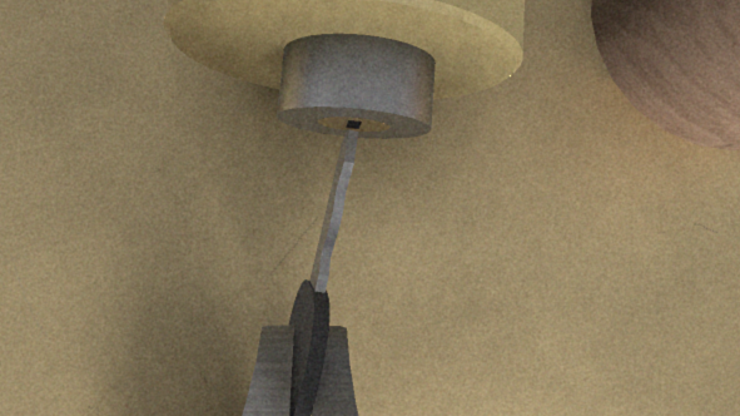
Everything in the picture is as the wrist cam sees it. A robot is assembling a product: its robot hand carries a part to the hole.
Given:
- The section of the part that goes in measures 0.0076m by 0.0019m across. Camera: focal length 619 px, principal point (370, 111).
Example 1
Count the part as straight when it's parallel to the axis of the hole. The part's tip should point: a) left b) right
a

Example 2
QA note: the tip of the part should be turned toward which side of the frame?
Left

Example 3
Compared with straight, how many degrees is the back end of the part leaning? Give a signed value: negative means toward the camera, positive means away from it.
+8°

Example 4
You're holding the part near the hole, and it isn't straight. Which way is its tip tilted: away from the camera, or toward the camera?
toward

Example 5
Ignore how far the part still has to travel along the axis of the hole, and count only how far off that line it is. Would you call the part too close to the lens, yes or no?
No

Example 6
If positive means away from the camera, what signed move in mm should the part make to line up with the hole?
-4.3 mm
